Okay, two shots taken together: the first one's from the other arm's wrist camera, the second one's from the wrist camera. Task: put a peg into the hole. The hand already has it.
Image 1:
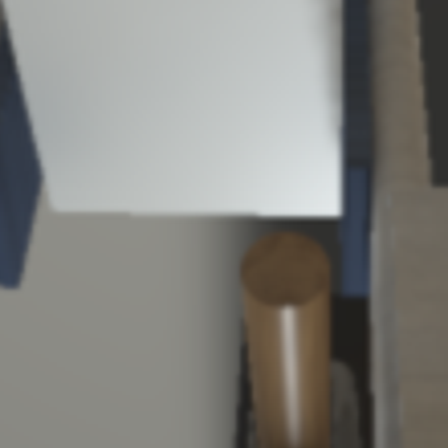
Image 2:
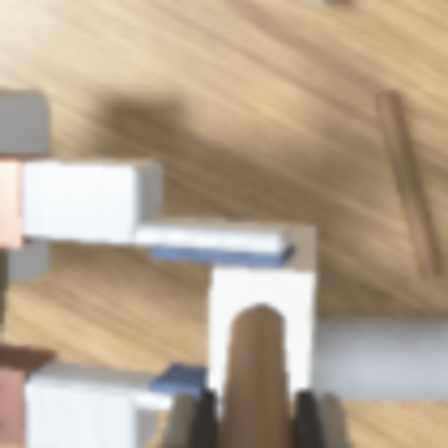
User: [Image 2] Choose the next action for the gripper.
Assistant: Swing the peg's back end 3.1° left, pivoting on its leading end. Shift the peg 5.6 mm down in the image. Then guide it straight in.
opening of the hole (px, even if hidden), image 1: [218, 132]
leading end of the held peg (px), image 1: [284, 269]
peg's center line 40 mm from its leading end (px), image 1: [292, 422]
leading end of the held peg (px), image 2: [256, 332]
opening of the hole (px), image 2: [262, 329]
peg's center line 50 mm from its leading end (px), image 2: [256, 443]
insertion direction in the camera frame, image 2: [0.05, -0.19, 0.98]
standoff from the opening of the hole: 23.2 mm
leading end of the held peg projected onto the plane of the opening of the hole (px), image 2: [263, 300]
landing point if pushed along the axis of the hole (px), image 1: [279, 132]
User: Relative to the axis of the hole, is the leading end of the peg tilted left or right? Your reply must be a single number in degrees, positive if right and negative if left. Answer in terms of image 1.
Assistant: -0.3
